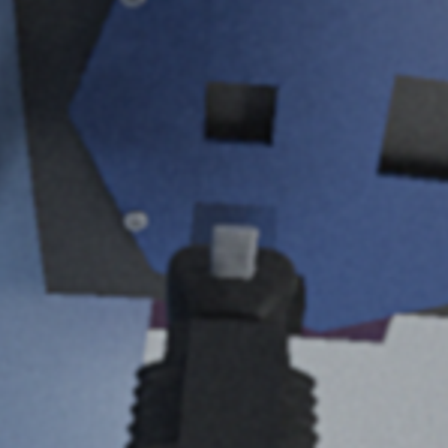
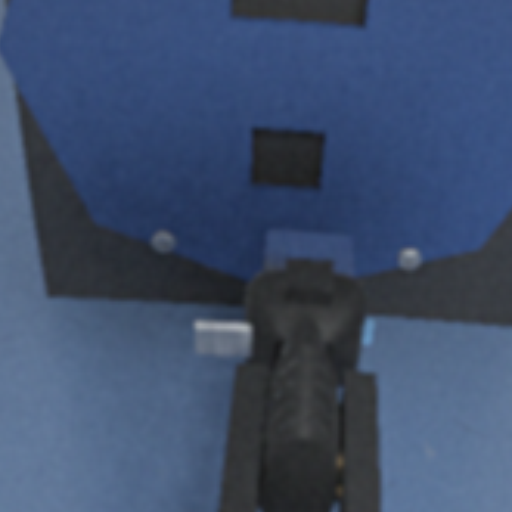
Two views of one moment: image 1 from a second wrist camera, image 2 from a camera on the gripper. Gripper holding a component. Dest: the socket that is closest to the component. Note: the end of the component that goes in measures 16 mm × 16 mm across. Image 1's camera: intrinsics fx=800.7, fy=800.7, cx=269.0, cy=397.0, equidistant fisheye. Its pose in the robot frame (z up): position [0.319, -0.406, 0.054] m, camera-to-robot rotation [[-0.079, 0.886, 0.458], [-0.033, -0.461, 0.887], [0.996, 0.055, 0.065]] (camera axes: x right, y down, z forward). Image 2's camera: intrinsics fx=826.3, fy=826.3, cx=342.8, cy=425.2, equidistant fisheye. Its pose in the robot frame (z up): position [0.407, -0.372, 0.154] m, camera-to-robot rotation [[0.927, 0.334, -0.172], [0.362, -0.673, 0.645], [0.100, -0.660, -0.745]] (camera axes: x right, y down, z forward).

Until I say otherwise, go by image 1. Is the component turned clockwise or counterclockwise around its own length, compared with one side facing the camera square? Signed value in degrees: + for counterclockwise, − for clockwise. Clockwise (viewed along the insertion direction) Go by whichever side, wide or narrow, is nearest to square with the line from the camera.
-1
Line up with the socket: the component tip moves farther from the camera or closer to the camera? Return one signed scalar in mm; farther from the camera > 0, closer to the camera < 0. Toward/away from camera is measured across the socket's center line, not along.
-5.8
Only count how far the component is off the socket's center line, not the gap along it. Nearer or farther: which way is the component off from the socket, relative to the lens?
Farther
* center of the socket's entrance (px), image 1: [240, 114]
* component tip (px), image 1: [233, 234]
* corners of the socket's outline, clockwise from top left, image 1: [205, 80], [279, 85], [272, 147], [202, 142]
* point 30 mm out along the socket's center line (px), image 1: [236, 184]
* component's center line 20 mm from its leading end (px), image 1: [229, 301]
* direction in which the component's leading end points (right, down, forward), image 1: [0.00, -0.76, 0.66]
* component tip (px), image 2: [307, 264]
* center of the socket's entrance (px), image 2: [287, 160]
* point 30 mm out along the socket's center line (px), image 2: [280, 234]
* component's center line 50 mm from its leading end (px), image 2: [299, 464]
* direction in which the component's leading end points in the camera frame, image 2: [-0.01, -0.75, 0.66]
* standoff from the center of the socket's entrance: 39.5 mm
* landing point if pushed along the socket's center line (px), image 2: [312, 162]
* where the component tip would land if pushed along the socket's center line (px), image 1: [238, 135]
